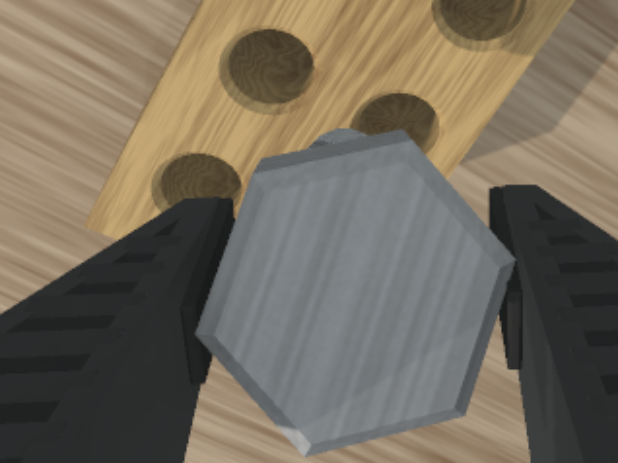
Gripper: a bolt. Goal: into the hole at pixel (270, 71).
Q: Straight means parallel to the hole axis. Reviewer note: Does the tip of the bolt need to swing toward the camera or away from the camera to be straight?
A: The tip needs to swing 28° toward the camera.

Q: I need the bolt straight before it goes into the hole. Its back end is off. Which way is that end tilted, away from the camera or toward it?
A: Toward the camera.

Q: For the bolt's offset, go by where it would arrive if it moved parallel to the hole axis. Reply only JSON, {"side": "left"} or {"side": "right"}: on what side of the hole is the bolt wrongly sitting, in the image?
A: {"side": "right"}

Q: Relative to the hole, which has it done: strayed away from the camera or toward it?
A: away
